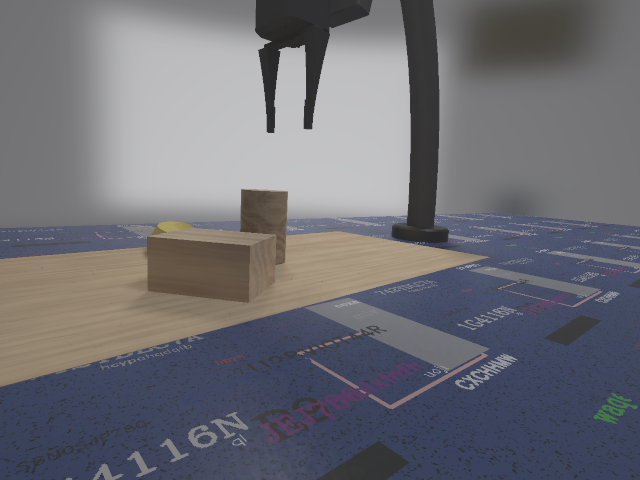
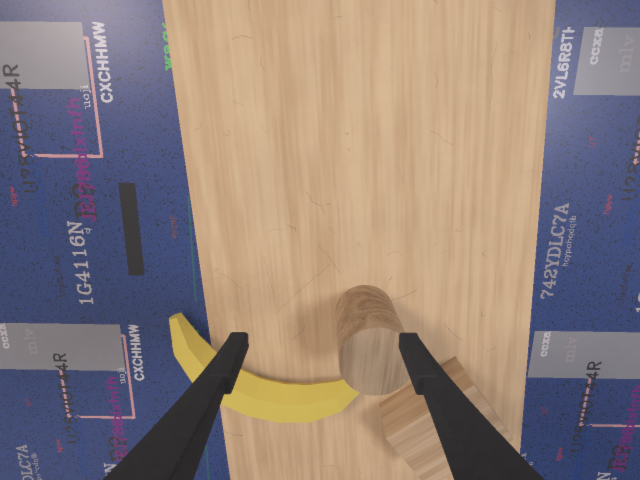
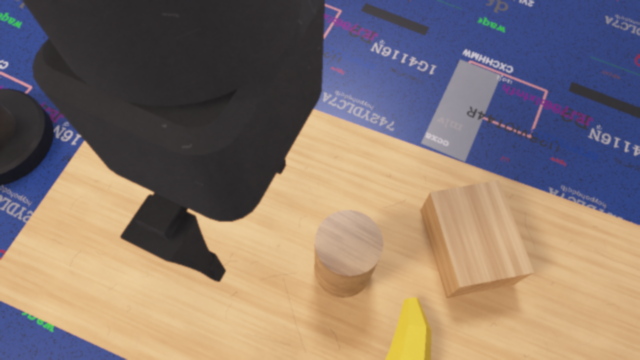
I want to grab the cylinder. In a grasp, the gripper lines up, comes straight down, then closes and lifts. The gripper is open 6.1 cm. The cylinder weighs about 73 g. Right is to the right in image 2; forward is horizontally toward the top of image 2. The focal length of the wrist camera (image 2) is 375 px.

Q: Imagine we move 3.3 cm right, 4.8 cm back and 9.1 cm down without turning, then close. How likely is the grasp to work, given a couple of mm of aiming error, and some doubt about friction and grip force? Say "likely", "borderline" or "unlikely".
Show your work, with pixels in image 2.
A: Open fingertips: [326, 338] and [417, 338]
Their height above the table: 4.7 cm
Way in: clear.
The fingers overlap it by 2.5 cm from their tips.
Width at the pads: 4.5 cm
Once gripped, the pads press on it head-on.
Weight: about 73 g
Center of mass: [369, 334], 0.2 cm horizontally from the middle of where it's gripped
The pads can hold that.
Answer: likely
